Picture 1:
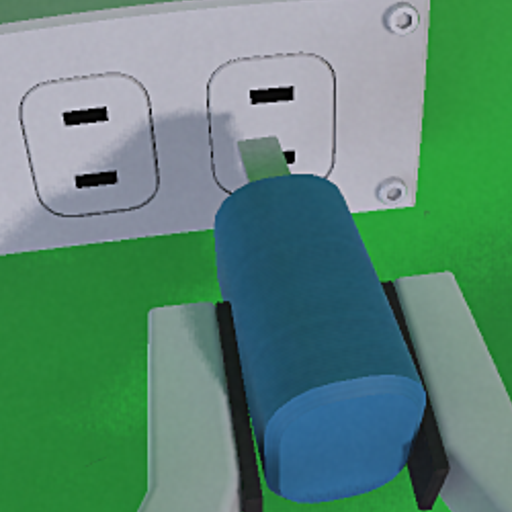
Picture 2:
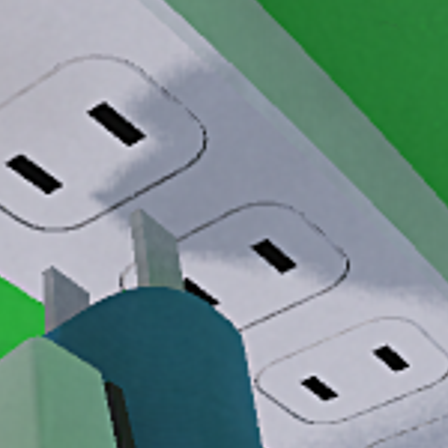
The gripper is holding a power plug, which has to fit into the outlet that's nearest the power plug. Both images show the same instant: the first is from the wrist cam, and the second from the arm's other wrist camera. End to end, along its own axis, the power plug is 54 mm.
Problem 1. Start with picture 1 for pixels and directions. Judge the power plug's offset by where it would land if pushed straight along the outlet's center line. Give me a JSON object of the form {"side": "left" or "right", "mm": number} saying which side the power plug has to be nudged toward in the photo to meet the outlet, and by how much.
{"side": "right", "mm": 5}

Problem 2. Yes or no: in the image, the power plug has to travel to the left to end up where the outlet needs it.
No

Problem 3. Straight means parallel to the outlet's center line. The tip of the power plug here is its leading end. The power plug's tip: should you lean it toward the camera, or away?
away

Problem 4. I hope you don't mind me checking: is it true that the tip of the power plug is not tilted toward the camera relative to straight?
No

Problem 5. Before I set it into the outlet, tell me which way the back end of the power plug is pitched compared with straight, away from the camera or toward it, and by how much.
Away from the camera by 7°
